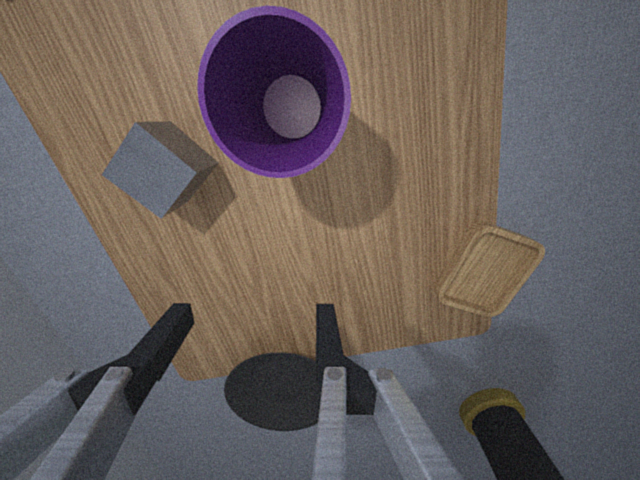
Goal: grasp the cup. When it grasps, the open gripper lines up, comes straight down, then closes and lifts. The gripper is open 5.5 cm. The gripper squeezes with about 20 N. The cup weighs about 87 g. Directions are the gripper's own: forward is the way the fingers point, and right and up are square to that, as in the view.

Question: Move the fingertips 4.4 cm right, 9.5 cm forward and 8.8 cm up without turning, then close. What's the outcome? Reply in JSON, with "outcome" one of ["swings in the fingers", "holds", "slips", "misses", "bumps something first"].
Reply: {"outcome": "holds"}

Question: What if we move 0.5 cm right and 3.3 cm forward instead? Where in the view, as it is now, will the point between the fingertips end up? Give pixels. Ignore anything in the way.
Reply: [276, 274]

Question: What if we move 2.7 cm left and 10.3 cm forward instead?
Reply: [248, 228]

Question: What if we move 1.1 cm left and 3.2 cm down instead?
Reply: [237, 365]

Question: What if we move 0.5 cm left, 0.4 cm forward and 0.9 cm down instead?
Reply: [247, 322]

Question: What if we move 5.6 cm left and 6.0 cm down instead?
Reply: [160, 403]

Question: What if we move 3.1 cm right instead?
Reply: [323, 313]

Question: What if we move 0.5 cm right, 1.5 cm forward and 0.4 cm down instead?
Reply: [270, 300]

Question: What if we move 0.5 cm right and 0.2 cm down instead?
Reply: [265, 316]
